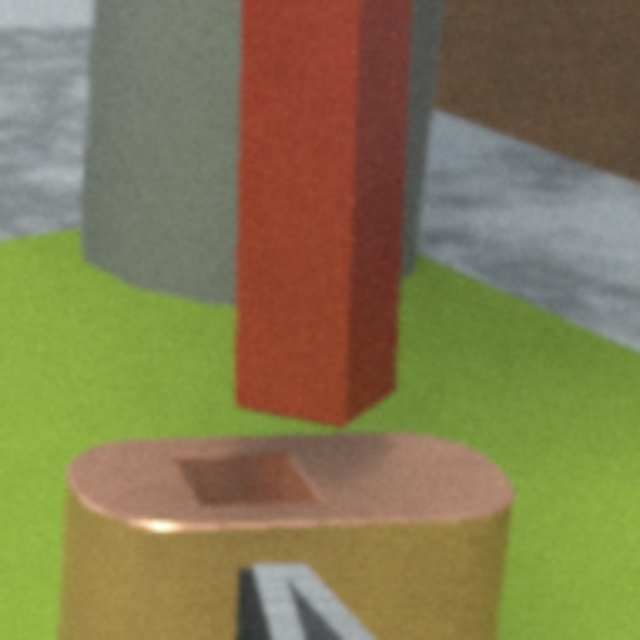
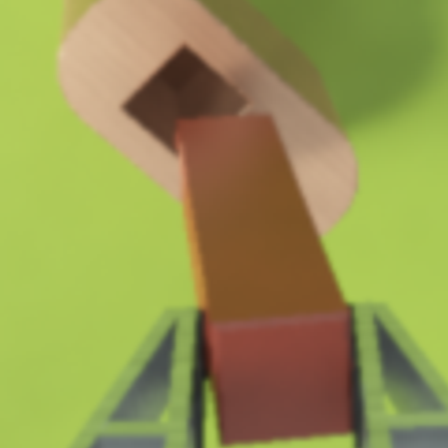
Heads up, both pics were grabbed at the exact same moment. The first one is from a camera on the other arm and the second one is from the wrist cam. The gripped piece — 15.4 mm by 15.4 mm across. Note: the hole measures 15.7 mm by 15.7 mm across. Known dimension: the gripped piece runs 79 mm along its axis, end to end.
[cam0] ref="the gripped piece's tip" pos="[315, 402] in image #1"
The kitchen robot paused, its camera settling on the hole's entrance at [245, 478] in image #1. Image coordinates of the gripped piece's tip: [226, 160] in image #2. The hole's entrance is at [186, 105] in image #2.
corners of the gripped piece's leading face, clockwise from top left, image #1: [240, 408], [289, 377], [389, 396], [342, 428]
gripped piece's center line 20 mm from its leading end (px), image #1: [319, 253]
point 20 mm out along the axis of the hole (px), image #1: [257, 333]
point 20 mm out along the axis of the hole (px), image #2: [193, 149]
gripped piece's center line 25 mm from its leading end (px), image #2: [240, 213]
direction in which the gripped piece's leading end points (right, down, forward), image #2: [-0.11, -0.31, 0.95]
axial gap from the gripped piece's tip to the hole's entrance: 10.4 mm
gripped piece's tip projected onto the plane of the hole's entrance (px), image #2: [221, 137]
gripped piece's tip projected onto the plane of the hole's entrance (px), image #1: [308, 476]
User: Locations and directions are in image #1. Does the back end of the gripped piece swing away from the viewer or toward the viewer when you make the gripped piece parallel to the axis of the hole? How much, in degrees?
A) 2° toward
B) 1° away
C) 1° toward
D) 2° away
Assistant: A
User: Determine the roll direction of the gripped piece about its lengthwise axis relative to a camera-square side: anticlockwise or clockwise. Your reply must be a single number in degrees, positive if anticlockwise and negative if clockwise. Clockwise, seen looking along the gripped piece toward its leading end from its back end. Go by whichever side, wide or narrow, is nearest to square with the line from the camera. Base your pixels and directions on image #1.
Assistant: -25
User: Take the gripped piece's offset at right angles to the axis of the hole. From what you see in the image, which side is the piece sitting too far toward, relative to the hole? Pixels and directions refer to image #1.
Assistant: The right
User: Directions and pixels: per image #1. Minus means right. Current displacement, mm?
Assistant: -8.0 mm
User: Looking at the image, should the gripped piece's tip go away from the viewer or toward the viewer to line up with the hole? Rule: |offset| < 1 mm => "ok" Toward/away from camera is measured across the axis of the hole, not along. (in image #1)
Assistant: toward
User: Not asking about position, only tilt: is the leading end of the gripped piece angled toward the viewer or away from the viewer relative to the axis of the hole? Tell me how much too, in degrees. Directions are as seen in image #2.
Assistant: 4° away
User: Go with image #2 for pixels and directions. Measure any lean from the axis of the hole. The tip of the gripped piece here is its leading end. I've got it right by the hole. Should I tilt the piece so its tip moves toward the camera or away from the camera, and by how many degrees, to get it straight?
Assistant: Tip toward the camera, 4°
